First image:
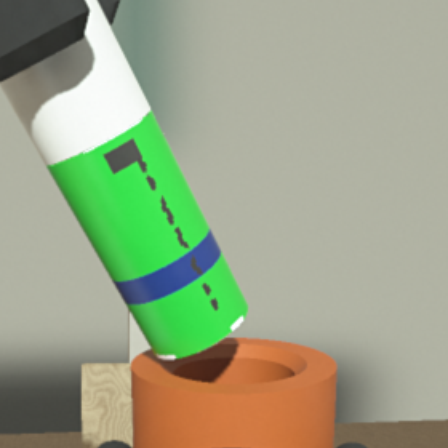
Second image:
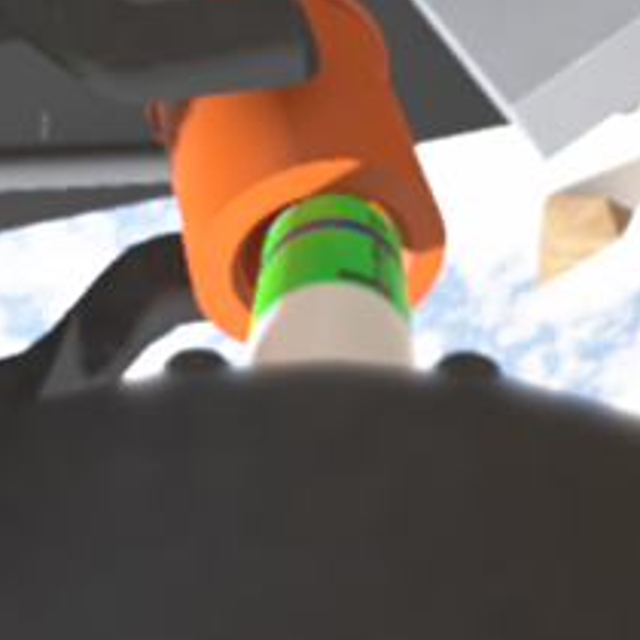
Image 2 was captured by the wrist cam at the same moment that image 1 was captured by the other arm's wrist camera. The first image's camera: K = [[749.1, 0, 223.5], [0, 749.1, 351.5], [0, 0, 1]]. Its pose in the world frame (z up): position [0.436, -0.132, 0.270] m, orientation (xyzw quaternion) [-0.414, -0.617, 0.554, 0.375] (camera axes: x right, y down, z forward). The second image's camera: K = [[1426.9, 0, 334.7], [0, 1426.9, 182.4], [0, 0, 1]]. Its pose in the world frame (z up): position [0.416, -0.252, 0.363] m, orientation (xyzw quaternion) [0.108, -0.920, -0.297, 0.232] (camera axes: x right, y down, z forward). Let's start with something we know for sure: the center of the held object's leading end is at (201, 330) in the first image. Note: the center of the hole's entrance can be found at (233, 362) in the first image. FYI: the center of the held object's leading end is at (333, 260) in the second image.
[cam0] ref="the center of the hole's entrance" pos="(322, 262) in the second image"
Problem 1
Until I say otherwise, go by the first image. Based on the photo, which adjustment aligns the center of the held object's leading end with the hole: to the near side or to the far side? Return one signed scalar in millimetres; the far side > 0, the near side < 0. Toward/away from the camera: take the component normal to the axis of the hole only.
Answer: 0
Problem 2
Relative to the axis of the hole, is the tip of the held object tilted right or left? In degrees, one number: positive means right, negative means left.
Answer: 26
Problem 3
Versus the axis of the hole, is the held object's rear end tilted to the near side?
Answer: yes
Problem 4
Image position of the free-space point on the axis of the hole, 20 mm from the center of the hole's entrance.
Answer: (234, 213)
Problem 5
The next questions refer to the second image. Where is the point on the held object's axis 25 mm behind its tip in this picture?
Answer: (332, 349)
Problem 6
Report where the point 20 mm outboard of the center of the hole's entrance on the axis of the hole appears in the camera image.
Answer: (365, 401)
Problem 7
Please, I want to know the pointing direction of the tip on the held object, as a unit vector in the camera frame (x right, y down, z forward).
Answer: [0.00, -0.25, 0.97]
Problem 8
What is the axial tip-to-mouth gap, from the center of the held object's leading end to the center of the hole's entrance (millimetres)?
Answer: 4 mm
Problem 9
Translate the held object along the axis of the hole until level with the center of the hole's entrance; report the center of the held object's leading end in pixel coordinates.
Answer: (324, 232)
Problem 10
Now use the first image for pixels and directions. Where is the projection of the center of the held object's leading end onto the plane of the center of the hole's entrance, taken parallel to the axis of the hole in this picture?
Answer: (201, 361)
